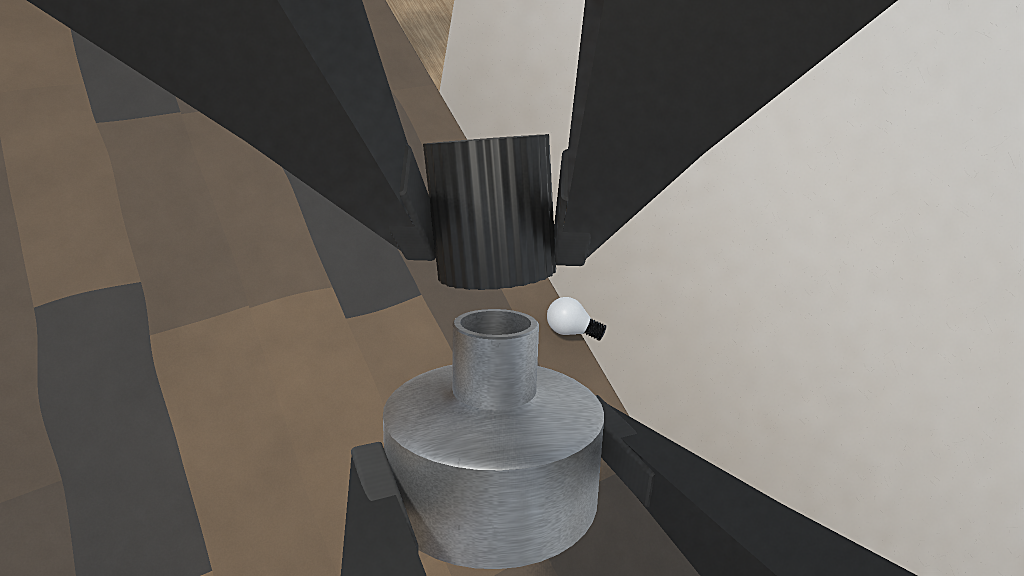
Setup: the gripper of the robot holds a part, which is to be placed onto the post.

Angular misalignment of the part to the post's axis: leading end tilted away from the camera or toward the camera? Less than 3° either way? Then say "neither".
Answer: neither

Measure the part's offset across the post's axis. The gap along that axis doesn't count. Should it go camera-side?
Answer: No.

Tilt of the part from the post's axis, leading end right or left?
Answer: Right

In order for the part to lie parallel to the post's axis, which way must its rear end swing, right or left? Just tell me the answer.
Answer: Right
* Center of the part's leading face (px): (497, 273)
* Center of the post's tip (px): (495, 322)
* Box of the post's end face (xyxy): [454, 309, 537, 337]
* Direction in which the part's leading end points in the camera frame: [0.07, 0.96, 0.27]
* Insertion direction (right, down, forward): [-0.03, 0.96, 0.28]
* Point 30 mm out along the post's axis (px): (498, 202)
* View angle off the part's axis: 76°

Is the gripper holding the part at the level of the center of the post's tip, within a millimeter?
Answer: No
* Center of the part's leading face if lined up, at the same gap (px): (496, 270)
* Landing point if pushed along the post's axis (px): (496, 326)
